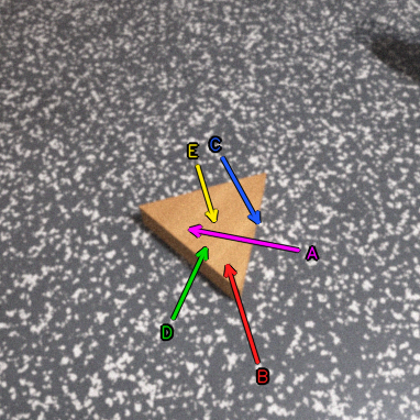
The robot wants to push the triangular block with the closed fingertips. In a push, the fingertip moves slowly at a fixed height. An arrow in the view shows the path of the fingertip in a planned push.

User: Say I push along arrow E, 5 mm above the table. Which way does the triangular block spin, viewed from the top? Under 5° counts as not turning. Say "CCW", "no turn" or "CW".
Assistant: no turn
